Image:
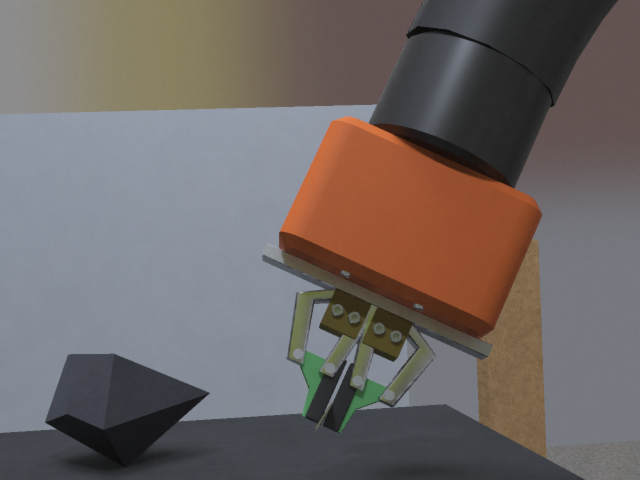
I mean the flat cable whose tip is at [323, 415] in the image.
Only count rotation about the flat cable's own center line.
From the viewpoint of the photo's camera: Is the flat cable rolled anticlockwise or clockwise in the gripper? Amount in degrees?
8 deg clockwise
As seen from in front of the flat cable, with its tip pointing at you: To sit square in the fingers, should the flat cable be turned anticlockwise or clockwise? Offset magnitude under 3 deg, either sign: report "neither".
Anticlockwise
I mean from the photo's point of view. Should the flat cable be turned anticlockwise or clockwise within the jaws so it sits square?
Anticlockwise
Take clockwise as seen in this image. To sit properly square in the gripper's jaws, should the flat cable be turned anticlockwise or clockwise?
Anticlockwise
